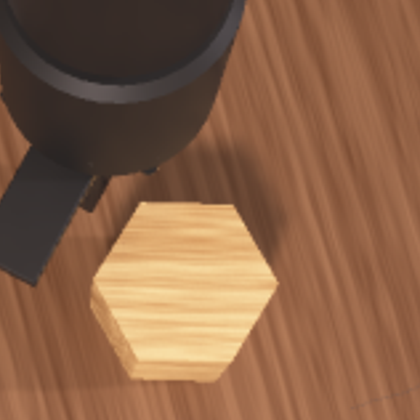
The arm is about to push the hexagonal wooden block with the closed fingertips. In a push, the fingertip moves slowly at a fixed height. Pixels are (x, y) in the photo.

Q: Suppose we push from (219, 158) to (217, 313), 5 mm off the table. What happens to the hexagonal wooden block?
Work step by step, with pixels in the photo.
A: In the photo, it goes mostly down.
The center of mass is at (179, 295). Projected to the push's height, it's at (175, 305).
The push's line passes right of the center of mass.
Pushing down, right of the center of mass, turns it clockwise.
Answer: It slides, and turns clockwise by about 40° (seen from above).
